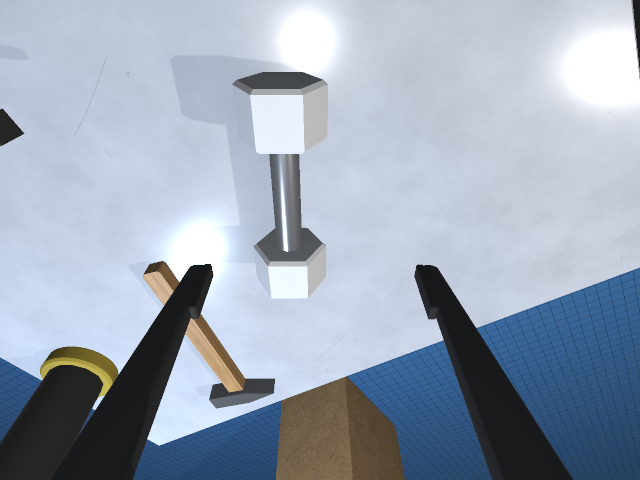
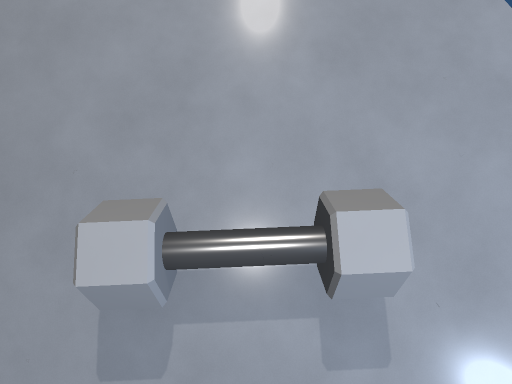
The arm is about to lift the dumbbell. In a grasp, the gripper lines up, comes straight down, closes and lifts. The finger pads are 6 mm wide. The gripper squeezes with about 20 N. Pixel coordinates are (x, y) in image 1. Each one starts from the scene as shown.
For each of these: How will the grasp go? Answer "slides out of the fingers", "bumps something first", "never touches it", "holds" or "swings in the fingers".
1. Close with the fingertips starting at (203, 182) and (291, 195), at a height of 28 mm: bumps something first
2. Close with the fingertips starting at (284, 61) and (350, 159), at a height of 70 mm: never touches it
